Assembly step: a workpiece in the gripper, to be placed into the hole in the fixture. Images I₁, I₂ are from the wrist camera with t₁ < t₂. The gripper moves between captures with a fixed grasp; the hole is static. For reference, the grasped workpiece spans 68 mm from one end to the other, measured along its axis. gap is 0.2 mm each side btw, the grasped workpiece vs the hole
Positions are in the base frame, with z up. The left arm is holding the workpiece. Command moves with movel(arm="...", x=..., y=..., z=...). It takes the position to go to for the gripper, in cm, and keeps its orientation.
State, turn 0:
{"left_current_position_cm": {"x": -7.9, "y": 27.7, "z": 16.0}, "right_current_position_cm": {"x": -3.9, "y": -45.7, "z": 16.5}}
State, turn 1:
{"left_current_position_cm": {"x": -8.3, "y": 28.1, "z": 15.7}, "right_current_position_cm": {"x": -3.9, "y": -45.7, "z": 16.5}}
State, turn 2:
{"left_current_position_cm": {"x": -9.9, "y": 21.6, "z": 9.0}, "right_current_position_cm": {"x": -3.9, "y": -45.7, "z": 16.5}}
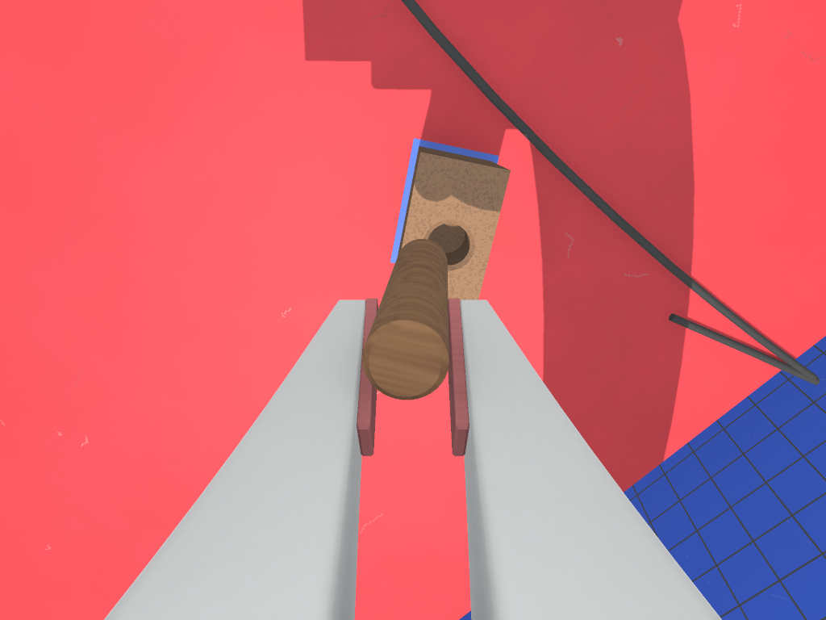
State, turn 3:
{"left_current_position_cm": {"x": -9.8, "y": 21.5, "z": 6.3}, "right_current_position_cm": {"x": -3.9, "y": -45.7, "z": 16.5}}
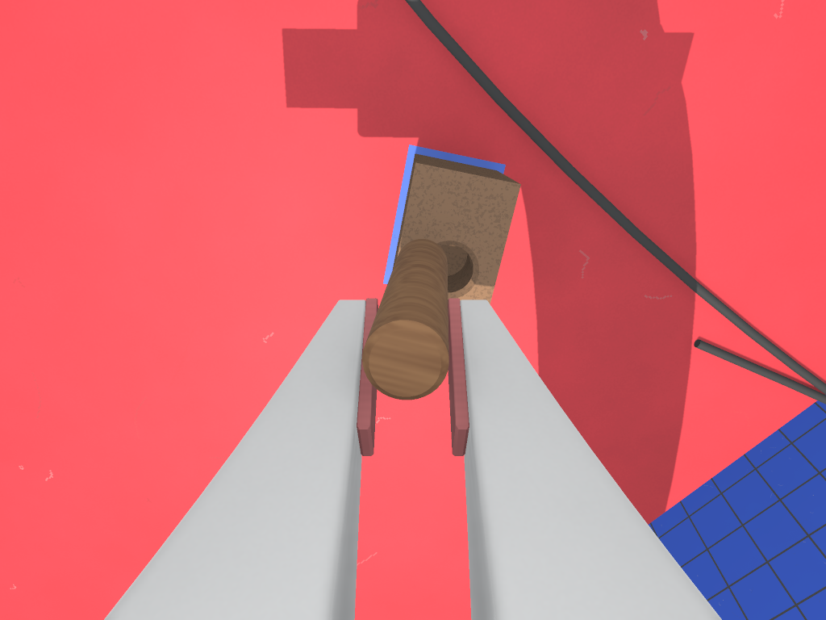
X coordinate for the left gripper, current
-9.8 cm

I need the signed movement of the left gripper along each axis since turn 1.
{"x": -1.5, "y": -6.6, "z": -9.4}
